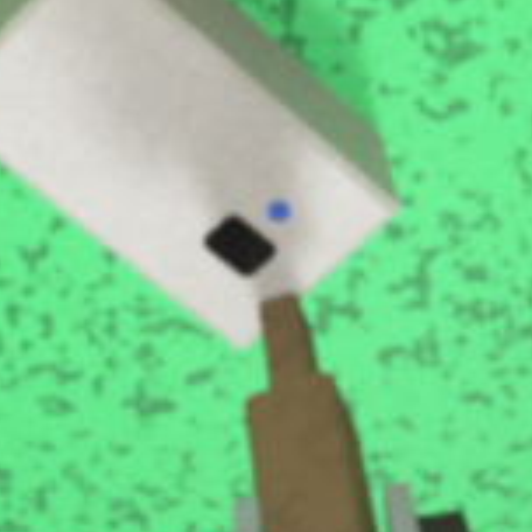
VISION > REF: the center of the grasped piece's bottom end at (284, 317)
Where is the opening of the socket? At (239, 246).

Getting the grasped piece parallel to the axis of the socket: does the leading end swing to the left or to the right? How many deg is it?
right, 1 deg
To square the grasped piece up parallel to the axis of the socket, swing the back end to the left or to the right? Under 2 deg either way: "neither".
neither
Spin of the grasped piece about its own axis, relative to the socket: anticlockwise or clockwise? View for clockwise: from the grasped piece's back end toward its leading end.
clockwise
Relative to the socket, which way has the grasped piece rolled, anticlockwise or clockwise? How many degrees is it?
clockwise, 25 deg
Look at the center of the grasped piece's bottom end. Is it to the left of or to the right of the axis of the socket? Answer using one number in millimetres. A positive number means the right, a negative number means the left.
3.5
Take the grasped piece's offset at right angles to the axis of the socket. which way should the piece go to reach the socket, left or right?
left
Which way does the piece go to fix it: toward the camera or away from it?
Toward the camera, 8.1 mm.
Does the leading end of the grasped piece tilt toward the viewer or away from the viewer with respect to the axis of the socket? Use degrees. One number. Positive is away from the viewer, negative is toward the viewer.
-2
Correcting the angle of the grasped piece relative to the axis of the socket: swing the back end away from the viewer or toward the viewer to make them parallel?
toward
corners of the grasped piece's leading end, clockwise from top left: (255, 302), (294, 288), (314, 332), (275, 345)
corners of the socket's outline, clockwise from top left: (197, 242), (232, 209), (281, 249), (246, 281)
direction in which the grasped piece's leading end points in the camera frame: [-0.09, -0.36, 0.93]
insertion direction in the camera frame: [-0.06, -0.33, 0.94]
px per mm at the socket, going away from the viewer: 9.4
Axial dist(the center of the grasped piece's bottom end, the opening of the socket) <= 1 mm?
yes
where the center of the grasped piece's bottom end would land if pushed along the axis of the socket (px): (284, 315)
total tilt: 2 deg
